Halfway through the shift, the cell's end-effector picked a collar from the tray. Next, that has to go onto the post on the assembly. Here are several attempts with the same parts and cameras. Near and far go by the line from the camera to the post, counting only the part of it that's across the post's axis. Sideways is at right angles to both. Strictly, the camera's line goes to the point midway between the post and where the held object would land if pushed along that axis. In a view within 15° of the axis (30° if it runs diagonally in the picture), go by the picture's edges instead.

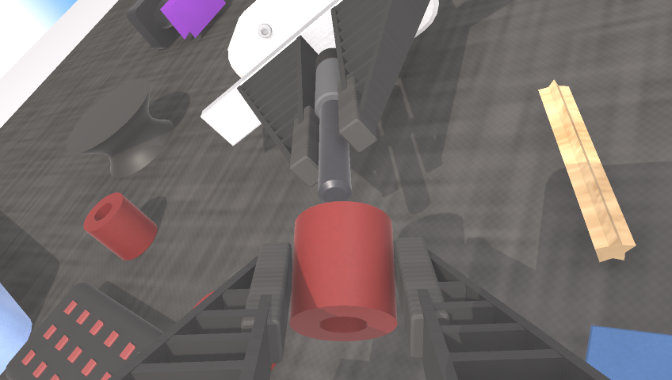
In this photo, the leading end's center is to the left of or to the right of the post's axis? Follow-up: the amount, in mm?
Right, 1.7 mm

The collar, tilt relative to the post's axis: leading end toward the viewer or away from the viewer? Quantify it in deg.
Toward, 22°

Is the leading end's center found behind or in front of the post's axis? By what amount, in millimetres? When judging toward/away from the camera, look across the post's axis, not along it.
Behind, 0.1 mm

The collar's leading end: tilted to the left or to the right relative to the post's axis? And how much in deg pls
Right, 2°
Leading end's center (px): (343, 225)
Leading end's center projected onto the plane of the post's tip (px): (342, 196)

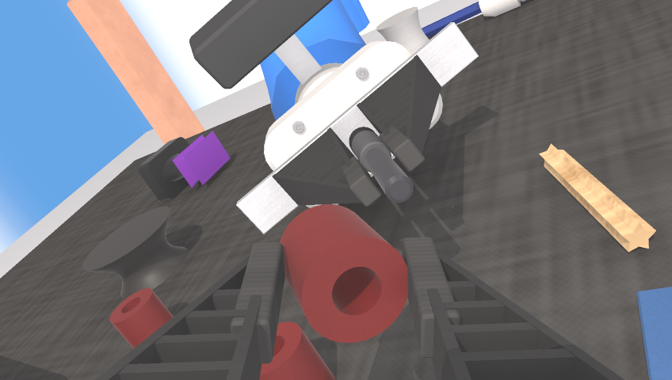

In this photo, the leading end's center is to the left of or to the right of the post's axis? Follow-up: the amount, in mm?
Left, 21.6 mm

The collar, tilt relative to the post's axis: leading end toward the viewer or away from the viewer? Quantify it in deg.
Toward, 5°

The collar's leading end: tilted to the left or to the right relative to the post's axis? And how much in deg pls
Left, 11°
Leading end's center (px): (324, 249)
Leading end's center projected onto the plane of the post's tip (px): (317, 212)

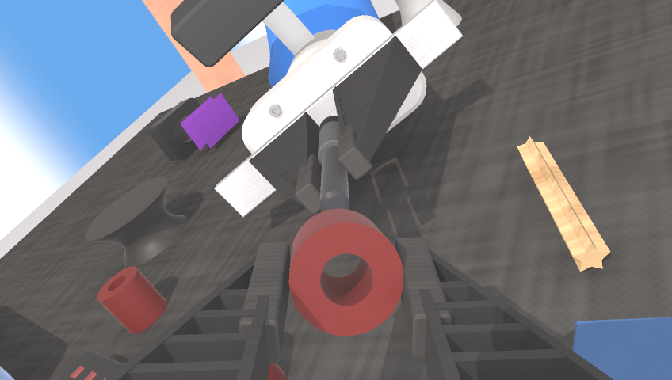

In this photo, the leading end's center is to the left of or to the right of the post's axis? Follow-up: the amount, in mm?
Right, 0.8 mm

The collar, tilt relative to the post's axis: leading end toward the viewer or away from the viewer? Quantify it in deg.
Away, 17°

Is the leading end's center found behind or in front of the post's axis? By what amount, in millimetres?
Behind, 1.5 mm

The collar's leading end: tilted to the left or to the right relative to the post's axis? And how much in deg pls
Left, 3°
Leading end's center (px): (338, 255)
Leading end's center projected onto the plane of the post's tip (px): (337, 211)

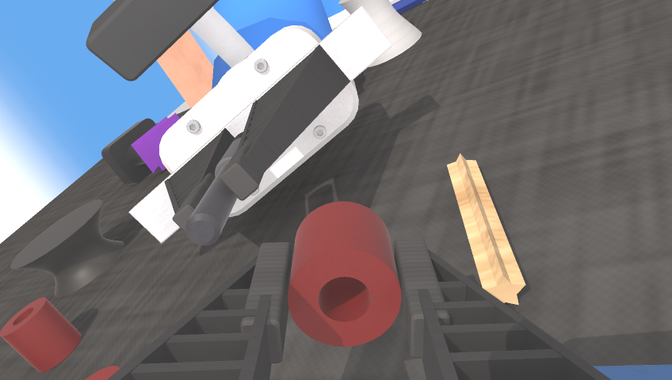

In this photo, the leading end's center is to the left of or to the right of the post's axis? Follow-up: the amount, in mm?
Right, 29.4 mm

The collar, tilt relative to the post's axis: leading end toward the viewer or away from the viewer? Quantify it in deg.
Toward, 3°

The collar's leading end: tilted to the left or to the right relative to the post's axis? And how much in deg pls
Left, 1°
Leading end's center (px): (342, 244)
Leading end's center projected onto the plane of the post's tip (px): (342, 241)

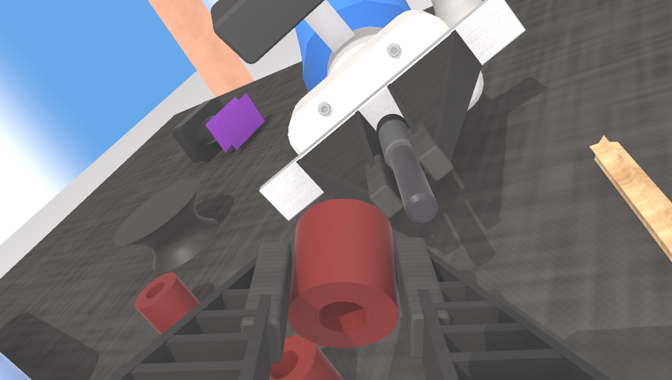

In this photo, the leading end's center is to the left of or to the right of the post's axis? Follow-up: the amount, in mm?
Left, 17.7 mm

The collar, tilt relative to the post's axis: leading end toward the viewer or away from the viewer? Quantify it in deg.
Toward, 20°

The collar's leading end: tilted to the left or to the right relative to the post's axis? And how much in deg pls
Right, 6°
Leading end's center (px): (343, 232)
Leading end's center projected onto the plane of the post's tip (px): (343, 210)

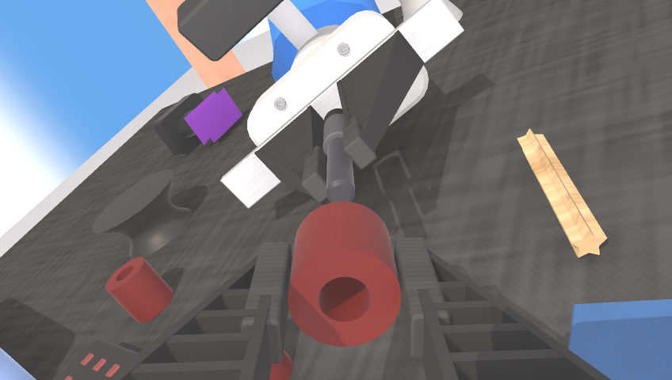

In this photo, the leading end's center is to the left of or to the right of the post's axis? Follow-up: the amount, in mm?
0.0 mm

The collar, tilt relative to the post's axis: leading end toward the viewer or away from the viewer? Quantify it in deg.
0°

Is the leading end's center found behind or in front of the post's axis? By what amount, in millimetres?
0.0 mm

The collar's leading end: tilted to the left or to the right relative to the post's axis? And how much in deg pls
0°
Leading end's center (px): (342, 244)
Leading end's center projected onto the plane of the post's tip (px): (340, 194)

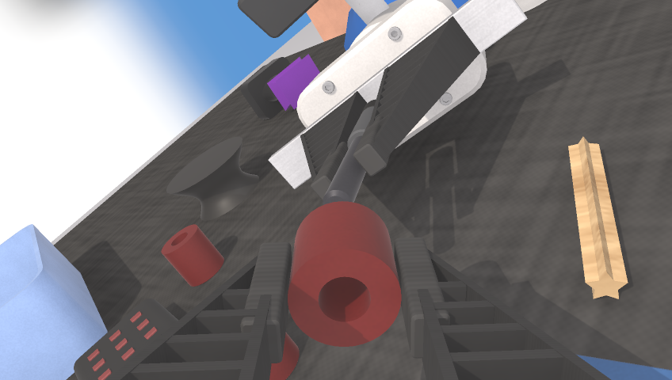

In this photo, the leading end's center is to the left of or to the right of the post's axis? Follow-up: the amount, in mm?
Right, 4.8 mm

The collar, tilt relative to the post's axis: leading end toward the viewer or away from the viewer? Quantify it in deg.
Away, 9°

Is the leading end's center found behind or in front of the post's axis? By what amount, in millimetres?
In front, 4.5 mm

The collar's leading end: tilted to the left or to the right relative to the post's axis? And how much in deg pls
Left, 10°
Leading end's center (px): (342, 244)
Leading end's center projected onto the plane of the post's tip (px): (360, 198)
